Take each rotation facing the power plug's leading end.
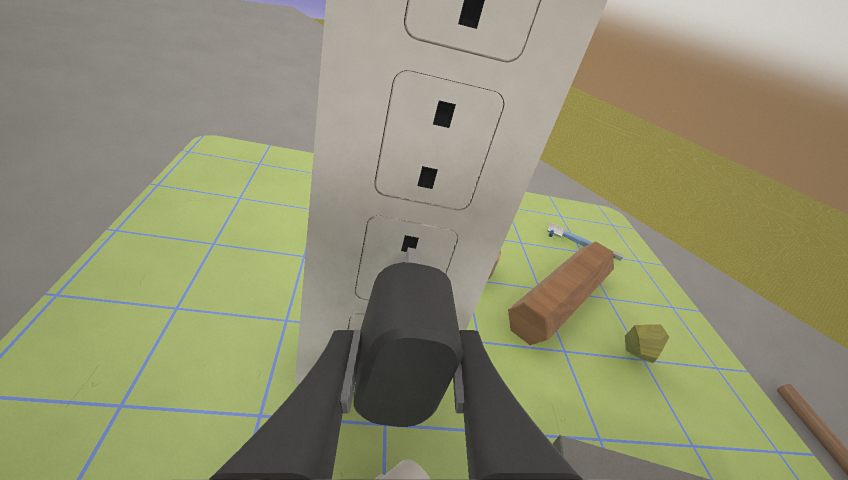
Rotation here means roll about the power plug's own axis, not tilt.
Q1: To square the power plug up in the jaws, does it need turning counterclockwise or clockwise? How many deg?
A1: Clockwise, 16 deg
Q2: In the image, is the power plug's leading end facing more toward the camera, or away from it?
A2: Away
